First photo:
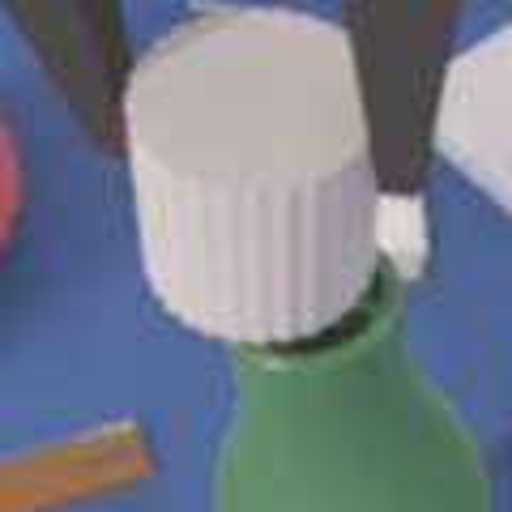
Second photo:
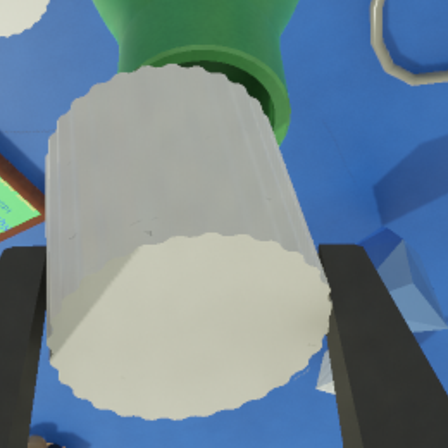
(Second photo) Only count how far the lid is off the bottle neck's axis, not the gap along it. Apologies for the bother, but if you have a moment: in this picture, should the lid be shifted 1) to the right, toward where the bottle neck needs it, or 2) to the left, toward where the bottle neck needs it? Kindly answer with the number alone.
1
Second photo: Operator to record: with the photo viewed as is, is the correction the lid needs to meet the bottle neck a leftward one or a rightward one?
Rightward
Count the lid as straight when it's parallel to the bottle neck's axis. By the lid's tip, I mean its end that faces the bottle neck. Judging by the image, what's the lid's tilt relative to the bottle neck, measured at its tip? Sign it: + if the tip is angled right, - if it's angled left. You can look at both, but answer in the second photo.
-8°
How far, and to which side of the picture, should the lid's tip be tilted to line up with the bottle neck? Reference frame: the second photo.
8° to the right
